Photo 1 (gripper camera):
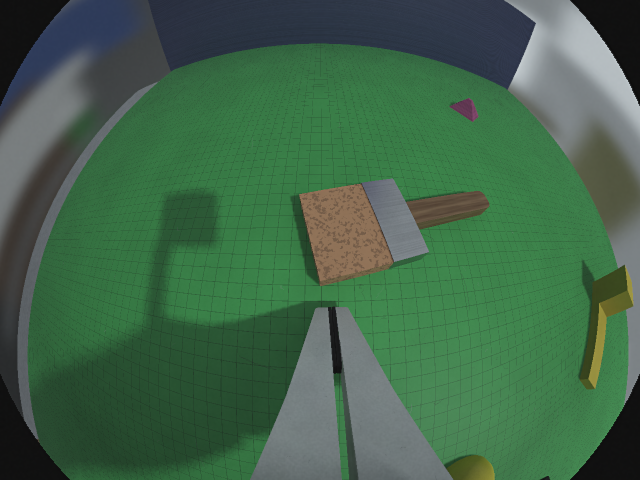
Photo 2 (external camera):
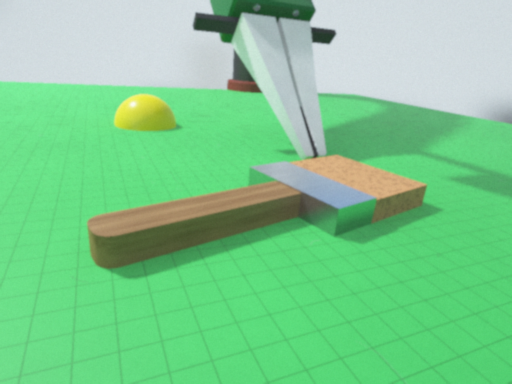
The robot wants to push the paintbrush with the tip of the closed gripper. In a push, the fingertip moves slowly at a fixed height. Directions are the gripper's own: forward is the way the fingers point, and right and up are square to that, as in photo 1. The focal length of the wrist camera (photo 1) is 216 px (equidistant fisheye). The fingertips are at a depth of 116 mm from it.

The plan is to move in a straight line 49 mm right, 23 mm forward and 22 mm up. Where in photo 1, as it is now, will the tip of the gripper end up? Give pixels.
[405, 255]

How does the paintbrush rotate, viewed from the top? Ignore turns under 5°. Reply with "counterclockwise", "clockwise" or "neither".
neither

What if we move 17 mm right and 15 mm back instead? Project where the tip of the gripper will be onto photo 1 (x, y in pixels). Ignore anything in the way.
[365, 327]

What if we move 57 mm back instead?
[339, 400]

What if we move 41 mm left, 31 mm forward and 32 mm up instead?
[264, 238]

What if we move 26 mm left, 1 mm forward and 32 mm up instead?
[280, 259]
